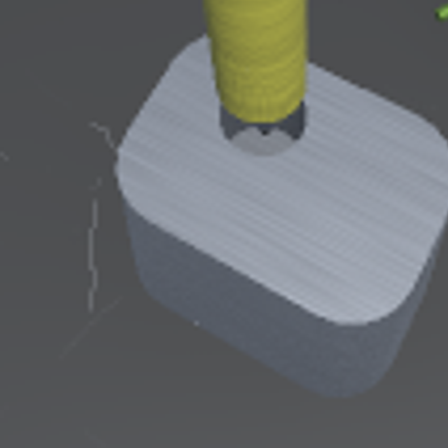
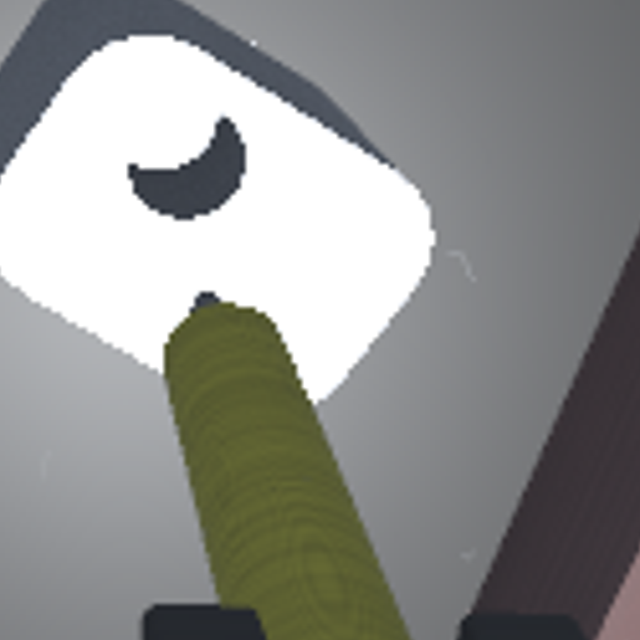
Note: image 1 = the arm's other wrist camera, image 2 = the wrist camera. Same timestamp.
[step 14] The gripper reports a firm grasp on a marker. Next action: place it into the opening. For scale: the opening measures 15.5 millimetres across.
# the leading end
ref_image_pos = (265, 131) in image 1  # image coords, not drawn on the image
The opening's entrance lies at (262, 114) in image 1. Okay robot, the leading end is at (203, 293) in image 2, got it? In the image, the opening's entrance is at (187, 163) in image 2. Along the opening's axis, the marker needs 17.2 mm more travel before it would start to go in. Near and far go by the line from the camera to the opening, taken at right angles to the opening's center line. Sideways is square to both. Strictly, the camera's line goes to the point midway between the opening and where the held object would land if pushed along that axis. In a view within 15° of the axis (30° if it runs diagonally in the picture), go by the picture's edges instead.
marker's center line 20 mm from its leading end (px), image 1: (260, 74)
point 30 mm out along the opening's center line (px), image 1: (263, 31)
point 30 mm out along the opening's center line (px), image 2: (232, 247)
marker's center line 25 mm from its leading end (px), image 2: (233, 387)
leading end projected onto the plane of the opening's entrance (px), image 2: (179, 242)
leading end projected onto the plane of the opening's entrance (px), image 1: (265, 174)
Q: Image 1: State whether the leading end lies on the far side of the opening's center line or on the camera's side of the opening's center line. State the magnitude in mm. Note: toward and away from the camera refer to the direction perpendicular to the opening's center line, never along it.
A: camera's side, 11 mm
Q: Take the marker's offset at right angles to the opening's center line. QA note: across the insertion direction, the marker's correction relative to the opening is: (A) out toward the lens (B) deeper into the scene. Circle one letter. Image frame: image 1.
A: B
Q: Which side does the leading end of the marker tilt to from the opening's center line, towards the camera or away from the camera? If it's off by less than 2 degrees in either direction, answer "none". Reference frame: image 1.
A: none
